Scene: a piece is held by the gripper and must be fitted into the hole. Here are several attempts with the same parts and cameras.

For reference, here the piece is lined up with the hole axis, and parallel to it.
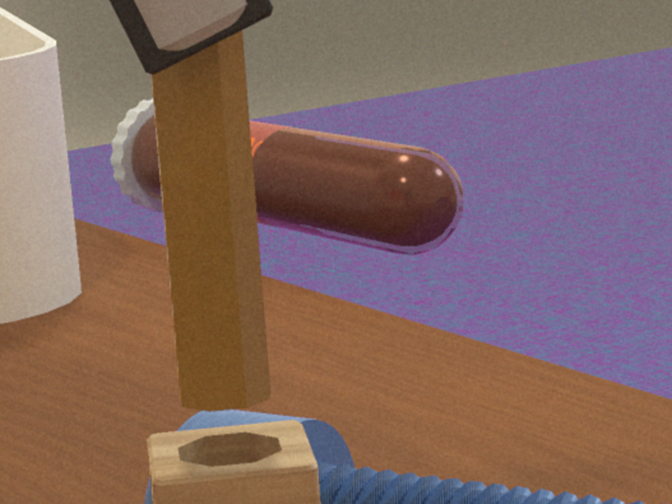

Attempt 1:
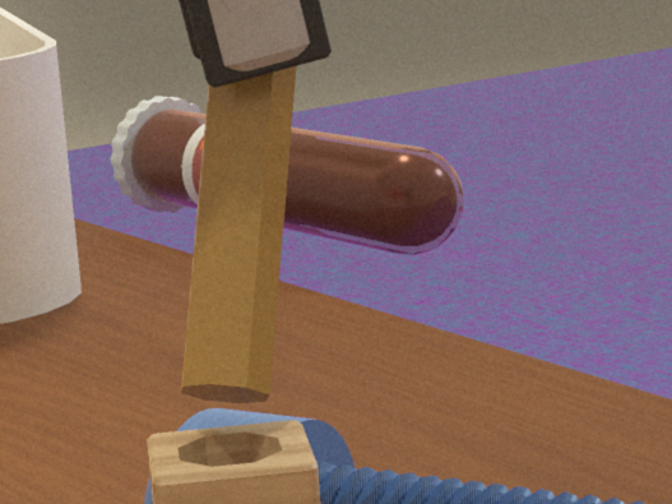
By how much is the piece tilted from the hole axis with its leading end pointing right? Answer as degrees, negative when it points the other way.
-10
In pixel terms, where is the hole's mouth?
(229, 449)
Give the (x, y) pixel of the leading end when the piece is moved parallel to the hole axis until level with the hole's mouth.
(228, 433)
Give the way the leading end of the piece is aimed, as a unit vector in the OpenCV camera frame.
[-0.08, 0.98, -0.20]

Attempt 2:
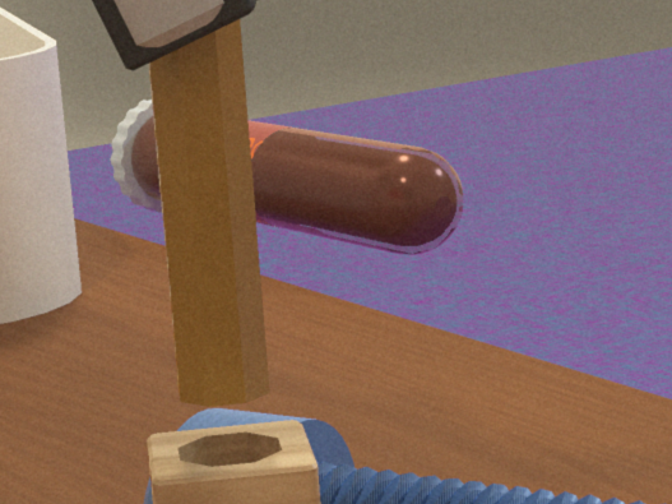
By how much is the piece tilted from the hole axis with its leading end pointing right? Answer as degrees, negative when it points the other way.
0
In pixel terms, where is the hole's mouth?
(229, 449)
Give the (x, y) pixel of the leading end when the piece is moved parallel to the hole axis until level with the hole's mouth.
(228, 447)
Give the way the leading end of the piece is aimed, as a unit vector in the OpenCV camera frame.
[0.08, 0.96, 0.27]

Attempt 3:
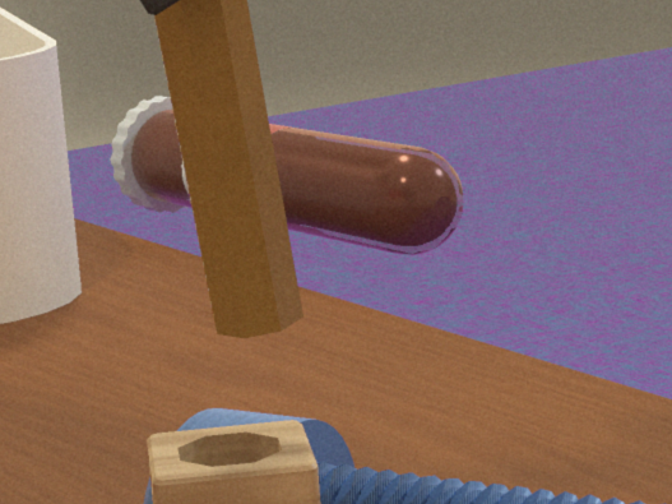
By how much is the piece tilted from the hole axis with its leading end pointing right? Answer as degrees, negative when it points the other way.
6
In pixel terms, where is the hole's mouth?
(229, 449)
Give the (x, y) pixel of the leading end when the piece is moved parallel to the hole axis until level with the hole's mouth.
(267, 428)
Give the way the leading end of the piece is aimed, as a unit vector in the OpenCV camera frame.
[0.17, 0.90, 0.39]

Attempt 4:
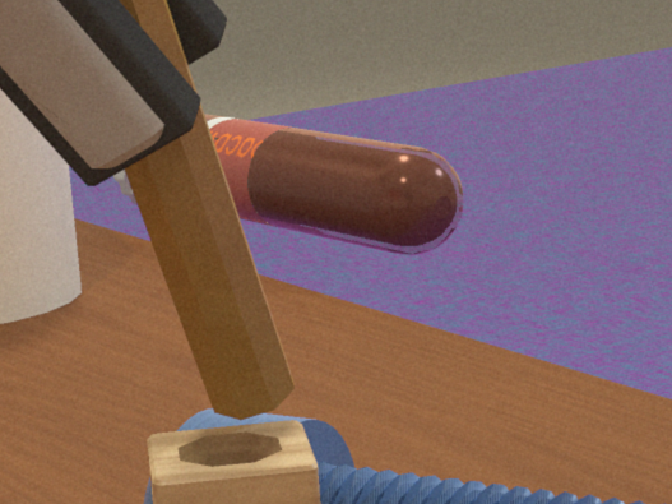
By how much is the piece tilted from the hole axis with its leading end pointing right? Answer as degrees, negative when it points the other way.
12
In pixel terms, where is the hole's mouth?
(229, 449)
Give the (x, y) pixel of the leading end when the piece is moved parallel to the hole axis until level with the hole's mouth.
(253, 409)
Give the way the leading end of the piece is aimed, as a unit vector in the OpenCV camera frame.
[0.27, 0.77, 0.58]

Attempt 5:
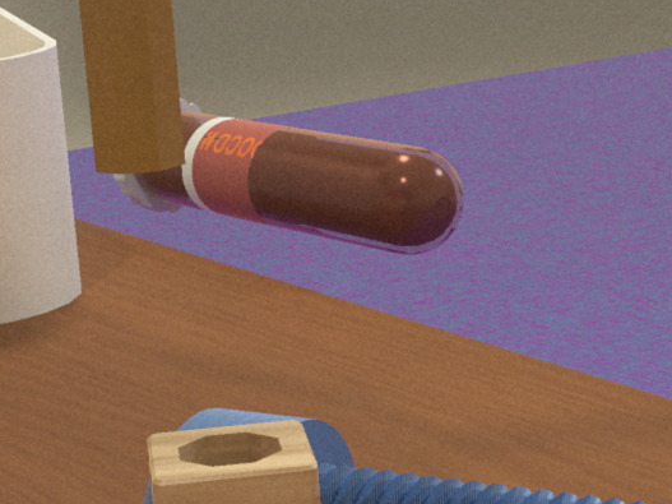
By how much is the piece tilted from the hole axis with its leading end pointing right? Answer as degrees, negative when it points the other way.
0
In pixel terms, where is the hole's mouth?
(229, 449)
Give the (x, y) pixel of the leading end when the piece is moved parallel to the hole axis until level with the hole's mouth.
(165, 435)
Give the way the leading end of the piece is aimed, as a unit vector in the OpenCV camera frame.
[0.08, 0.96, 0.27]

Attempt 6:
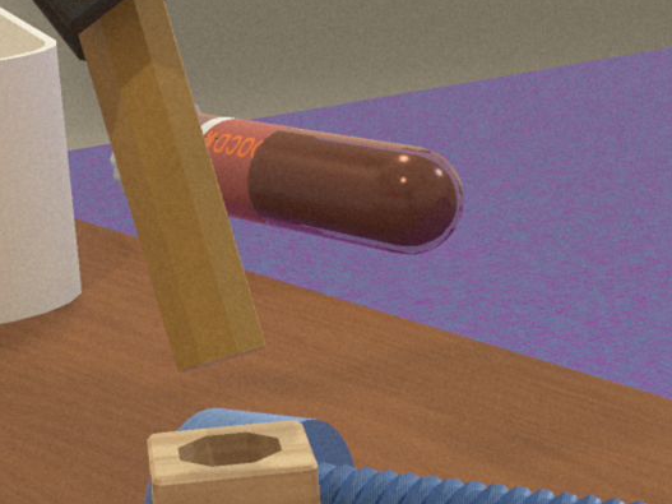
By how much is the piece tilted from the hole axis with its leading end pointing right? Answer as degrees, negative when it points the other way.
12
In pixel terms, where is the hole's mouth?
(229, 449)
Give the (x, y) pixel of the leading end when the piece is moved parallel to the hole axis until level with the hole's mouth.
(230, 453)
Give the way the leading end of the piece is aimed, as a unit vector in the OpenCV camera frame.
[0.28, 0.96, -0.02]

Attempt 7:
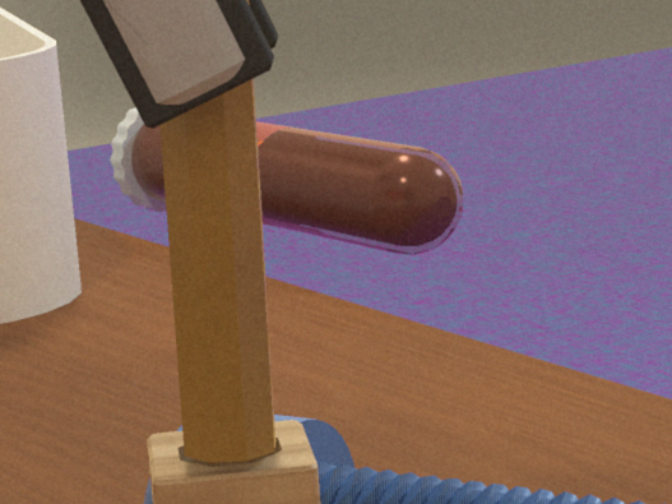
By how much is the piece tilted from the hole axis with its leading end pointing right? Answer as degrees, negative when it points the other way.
-1
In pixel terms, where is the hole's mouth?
(229, 449)
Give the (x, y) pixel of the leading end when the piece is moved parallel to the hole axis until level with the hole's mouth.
(231, 457)
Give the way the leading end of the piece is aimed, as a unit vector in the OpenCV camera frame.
[0.06, 0.96, 0.26]
